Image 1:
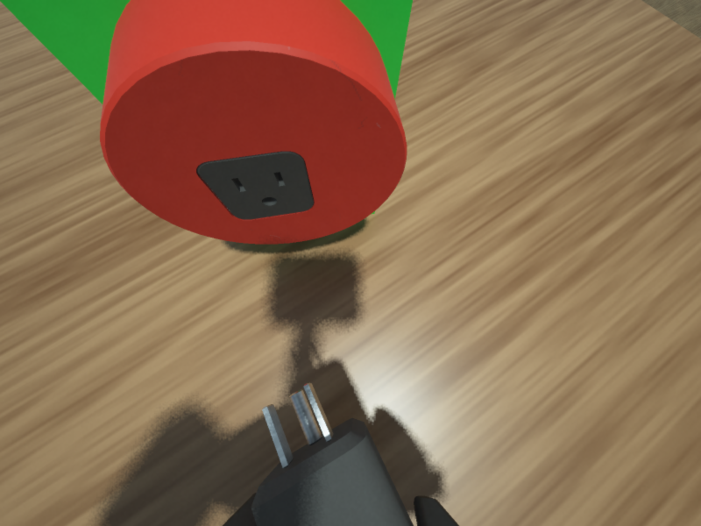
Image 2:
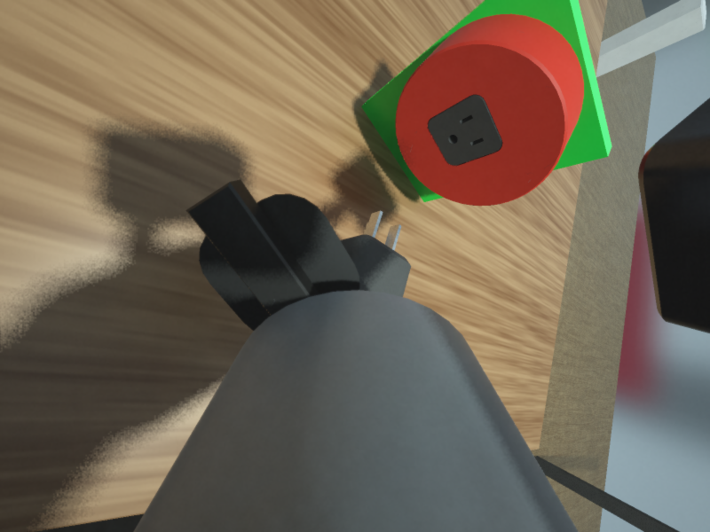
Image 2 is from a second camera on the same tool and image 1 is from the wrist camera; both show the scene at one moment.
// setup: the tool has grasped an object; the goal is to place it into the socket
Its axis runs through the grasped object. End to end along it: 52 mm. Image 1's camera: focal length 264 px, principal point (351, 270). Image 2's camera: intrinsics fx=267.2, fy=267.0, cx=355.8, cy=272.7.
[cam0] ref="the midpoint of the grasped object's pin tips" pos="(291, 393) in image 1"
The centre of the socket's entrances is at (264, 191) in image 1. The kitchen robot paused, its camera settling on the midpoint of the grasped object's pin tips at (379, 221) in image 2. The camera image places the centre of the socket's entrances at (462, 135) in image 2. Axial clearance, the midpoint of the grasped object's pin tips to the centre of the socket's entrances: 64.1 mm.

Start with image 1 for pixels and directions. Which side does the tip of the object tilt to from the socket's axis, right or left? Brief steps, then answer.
Tip at (291, 393)
30 mm back along its center line: (334, 499)
If it were straight, that would be at (303, 508)
The difference has a component of 31.4 px right
At about 3.76 px/mm, that's 31.4 / 3.76 = 8.4 mm
Its back end leans asin(8.4 / 30) = 16° that way, so its tip points left
=> left

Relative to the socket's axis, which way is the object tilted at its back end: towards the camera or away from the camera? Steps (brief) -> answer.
If it were straight, the object would be seen about 95° from end-on
It's seen about 87° from end-on
Its back end leans 95 - 87 = 8° towards the camera, so its tip points away from the camera
=> towards

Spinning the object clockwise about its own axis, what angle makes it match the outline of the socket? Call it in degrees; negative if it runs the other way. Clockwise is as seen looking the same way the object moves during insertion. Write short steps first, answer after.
Across its tip, its midline runs from (270, 405) to (312, 382)
Matched to the socket, that would run from (270, 405) to (312, 382)
So it's rolled about 0°
=> 0

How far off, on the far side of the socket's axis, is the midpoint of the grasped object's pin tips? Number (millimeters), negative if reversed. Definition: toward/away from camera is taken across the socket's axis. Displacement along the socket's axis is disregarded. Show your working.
Image 1: tip at (291, 393), socket at (264, 191)
Image 2: tip at (379, 221), socket at (462, 135)
Let g be the gap along the axis, d the offset away from image 1's camera, and s the offset to the right in image 1
s ≈ 2.4 mm
In image 1 it looks 60.7 mm out along the axis: 0.82 g + 0.58 d - 0.01 s = 60.7
In image 2 it looks -7.9 mm across the axis (right is positive): -0.67 d + 0.74 s = -7.9
Solving: g = 63.8 mm, d = 14.4 mm
=> 14.4

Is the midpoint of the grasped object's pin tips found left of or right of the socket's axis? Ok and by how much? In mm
2.4 mm right

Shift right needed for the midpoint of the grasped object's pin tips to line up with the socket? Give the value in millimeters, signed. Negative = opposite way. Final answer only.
-2.4
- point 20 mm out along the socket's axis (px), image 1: (269, 246)
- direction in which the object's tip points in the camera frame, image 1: [-0.47, -0.82, 0.34]
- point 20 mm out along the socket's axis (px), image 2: (445, 158)
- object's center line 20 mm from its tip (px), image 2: (367, 258)
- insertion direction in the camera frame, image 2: [0.56, -0.75, 0.35]
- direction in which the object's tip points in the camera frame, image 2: [0.30, -0.92, 0.26]
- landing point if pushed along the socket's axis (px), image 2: (439, 143)
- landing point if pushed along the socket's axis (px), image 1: (273, 214)

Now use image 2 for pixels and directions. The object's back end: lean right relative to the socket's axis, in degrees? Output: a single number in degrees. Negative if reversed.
18

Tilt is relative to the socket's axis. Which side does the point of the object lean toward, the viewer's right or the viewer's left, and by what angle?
The viewer's left, 18°

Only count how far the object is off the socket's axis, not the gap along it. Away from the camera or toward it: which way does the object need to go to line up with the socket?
toward
